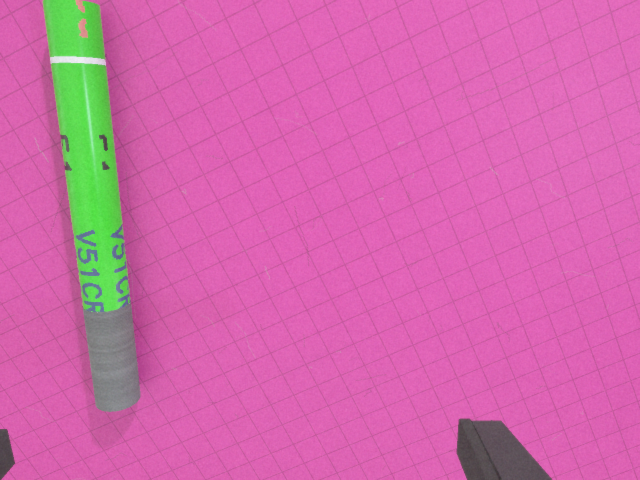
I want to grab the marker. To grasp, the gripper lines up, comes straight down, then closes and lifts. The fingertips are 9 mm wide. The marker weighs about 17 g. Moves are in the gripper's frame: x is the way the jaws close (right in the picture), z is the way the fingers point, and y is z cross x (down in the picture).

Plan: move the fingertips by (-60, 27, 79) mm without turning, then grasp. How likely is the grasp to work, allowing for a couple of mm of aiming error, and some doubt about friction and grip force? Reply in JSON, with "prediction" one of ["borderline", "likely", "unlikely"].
{"prediction": "likely"}
